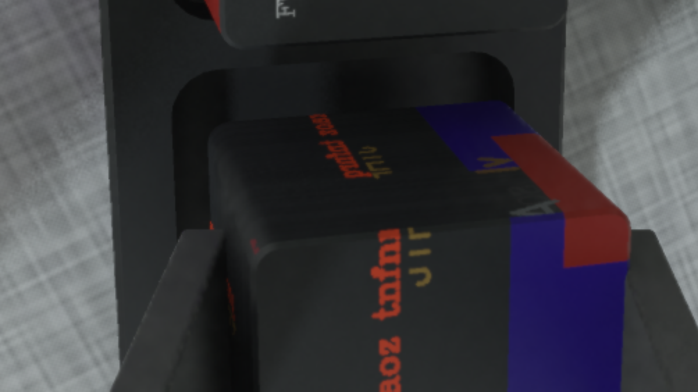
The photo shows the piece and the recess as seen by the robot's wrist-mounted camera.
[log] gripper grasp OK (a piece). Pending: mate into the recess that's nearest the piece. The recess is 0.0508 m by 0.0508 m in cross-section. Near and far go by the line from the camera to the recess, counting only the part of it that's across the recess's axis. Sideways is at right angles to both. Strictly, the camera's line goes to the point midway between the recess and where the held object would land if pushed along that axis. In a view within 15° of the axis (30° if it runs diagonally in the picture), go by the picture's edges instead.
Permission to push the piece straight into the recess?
Yes. It's lined up and straight, so push it straight in.
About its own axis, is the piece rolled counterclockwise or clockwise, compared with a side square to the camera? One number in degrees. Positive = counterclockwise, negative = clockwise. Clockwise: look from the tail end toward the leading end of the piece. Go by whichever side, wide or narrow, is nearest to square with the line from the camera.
-26
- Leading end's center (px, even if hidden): [365, 254]
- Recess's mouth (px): [349, 224]
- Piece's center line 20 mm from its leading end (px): [400, 318]
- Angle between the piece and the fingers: 15 degrees
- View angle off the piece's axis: 27 degrees
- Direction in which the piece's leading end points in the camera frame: [-0.26, -0.23, 0.94]
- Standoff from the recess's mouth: 10.6 mm
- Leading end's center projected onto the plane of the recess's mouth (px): [349, 225]
